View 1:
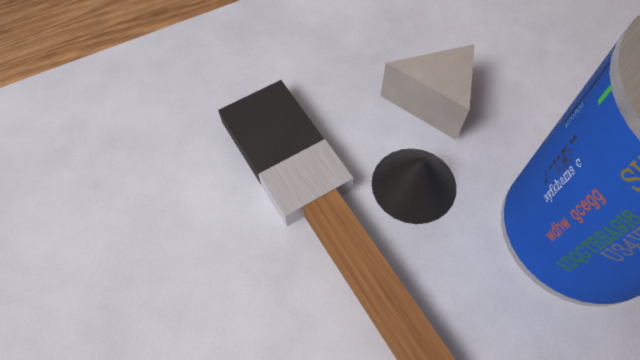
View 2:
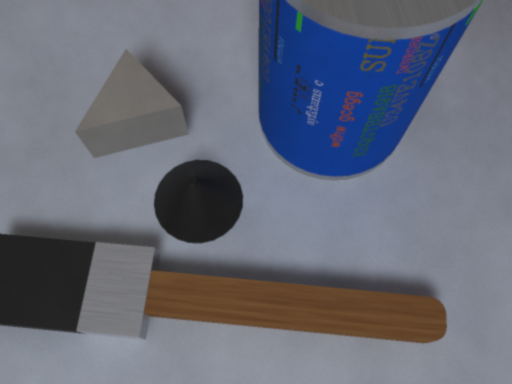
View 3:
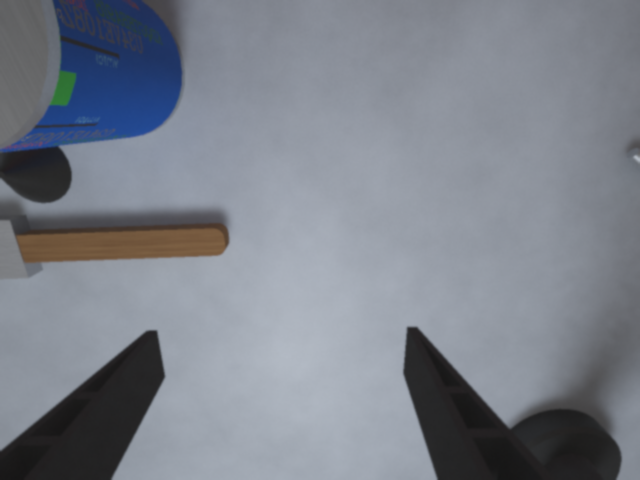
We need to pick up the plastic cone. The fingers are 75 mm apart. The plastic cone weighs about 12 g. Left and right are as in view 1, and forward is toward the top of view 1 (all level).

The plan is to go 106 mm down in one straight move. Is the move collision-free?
Yes.
